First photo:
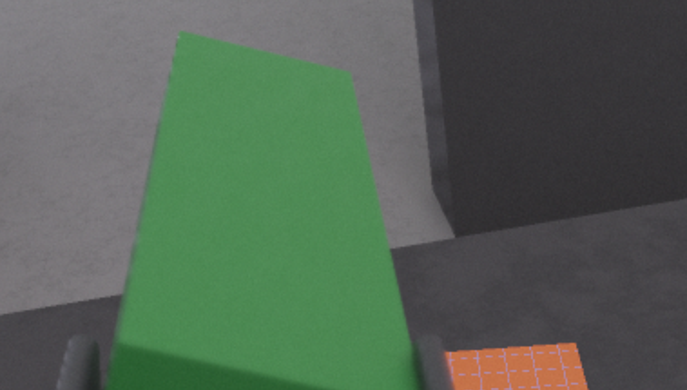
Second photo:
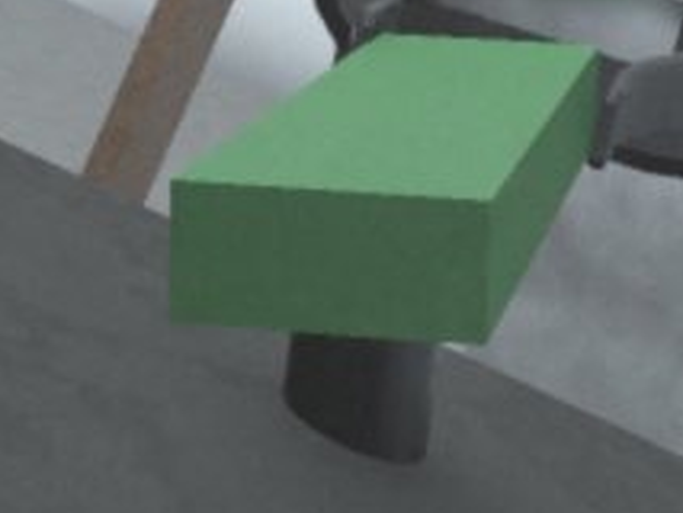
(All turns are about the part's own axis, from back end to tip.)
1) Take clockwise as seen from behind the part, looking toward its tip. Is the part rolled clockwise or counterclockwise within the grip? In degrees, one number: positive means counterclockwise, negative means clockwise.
-14
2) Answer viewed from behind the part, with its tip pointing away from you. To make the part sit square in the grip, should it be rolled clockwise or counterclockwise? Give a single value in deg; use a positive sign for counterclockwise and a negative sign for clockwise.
14
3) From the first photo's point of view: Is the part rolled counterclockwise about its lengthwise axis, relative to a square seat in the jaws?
No
